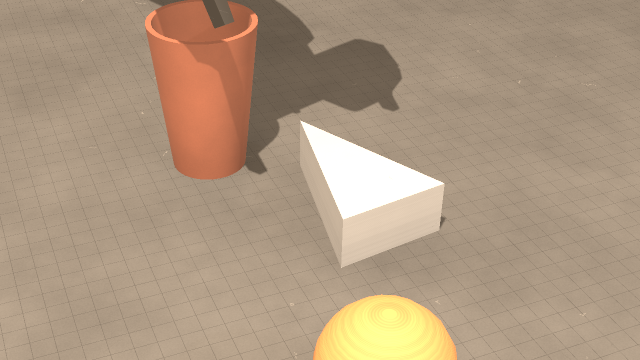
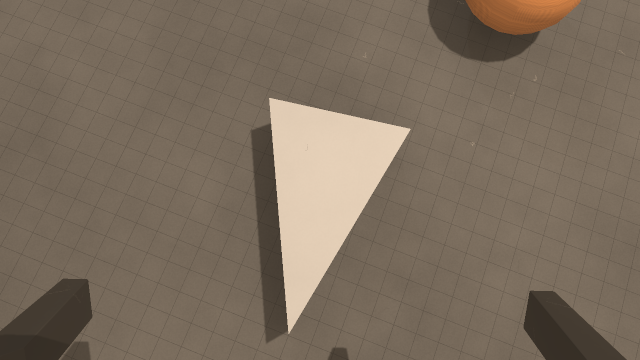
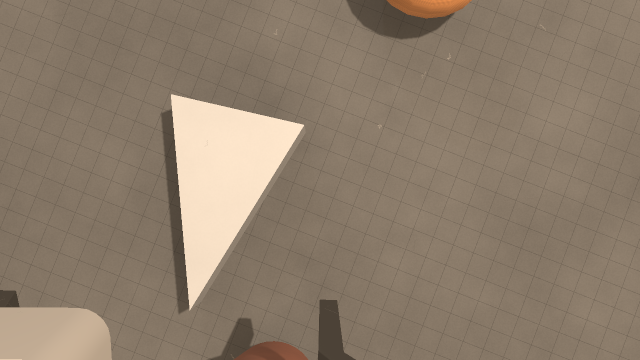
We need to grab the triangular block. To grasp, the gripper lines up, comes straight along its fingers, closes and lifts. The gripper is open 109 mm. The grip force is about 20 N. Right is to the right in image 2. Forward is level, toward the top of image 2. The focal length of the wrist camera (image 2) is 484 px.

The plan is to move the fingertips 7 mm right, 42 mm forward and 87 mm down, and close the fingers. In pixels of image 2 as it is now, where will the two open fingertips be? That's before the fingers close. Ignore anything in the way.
(202, 199) and (447, 206)

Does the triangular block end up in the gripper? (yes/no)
no
